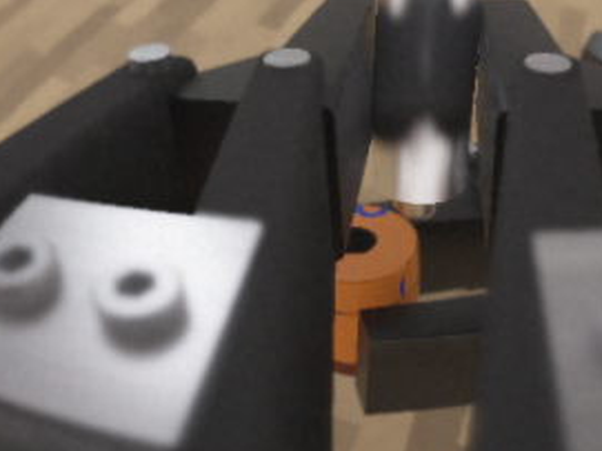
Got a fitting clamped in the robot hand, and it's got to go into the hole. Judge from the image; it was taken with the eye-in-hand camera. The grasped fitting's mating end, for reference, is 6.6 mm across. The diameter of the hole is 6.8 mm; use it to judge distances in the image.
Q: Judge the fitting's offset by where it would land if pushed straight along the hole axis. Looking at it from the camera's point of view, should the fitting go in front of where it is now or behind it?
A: behind
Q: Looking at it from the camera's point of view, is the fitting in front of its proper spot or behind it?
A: front
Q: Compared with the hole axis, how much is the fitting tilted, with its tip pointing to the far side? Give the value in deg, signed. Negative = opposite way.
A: -7.4
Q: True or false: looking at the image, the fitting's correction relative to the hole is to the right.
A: False
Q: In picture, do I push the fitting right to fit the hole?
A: No
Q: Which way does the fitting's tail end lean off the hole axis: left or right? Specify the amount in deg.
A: 3.9° right
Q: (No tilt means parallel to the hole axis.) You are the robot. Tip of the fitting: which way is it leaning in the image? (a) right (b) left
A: b
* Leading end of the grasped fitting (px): x=415, y=211
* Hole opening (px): x=354, y=240
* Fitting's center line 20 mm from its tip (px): x=423, y=89
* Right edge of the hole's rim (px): x=376, y=239
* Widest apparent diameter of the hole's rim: 42 px
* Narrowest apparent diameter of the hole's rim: 26 px
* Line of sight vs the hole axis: 51.0°
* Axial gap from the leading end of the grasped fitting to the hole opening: 0.0065 m
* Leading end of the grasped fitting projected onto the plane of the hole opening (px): x=415, y=243
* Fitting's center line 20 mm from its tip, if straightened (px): x=415, y=96
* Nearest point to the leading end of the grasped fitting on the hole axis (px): x=352, y=208
